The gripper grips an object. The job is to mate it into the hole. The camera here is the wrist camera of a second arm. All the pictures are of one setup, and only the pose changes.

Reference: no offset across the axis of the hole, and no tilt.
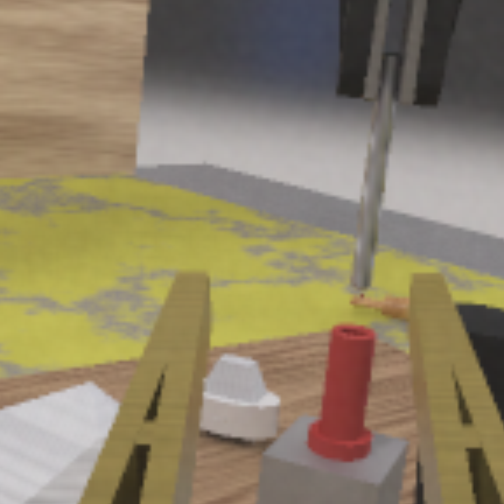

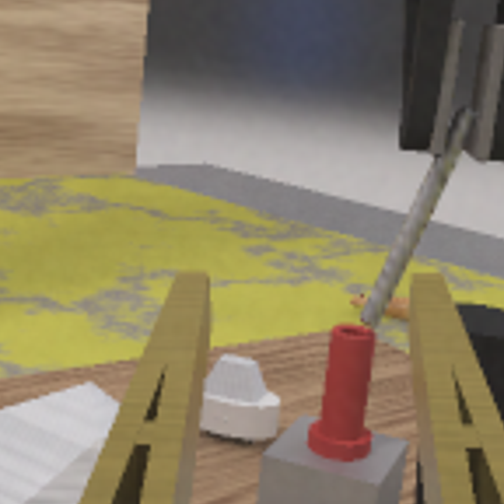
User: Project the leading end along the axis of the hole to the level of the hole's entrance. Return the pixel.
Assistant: (366, 335)
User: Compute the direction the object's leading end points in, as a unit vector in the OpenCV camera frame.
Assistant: [-0.39, 0.87, 0.29]
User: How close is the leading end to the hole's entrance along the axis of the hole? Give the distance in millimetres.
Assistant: 3 mm

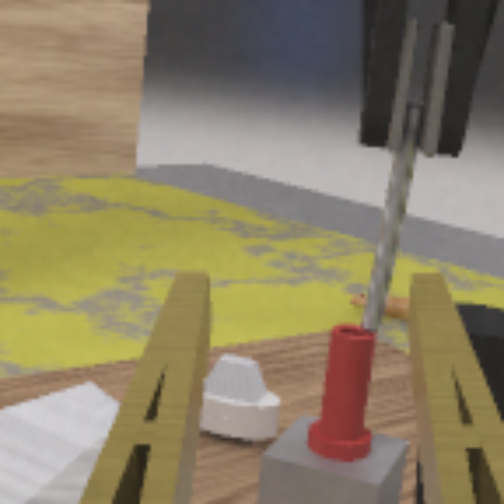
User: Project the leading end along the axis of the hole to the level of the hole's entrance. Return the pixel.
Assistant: (370, 331)
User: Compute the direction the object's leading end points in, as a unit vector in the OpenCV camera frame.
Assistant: [-0.18, 0.96, 0.22]
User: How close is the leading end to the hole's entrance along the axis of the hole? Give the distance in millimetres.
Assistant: 0 mm
